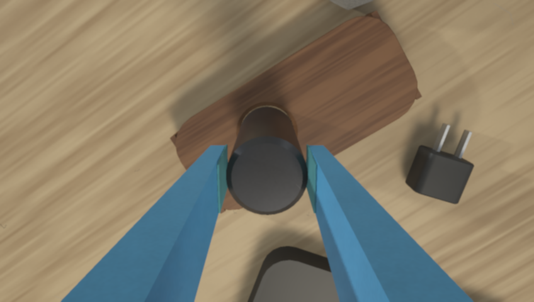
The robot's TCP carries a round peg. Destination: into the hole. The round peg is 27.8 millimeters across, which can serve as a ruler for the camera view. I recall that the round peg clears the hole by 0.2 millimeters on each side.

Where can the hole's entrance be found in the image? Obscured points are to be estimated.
[267, 132]
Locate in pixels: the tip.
[266, 132]
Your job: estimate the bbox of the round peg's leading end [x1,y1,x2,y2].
[244, 110, 289, 154]
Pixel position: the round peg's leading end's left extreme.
[244, 132]
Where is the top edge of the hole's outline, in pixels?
[267, 105]
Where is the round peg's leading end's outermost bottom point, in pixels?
[266, 155]
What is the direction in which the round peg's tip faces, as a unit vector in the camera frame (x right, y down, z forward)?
[0.00, -0.23, 0.97]
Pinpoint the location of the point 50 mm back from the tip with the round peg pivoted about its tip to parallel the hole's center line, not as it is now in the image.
[267, 155]
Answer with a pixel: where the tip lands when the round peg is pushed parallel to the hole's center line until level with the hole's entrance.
[266, 132]
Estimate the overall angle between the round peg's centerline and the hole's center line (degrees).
0°
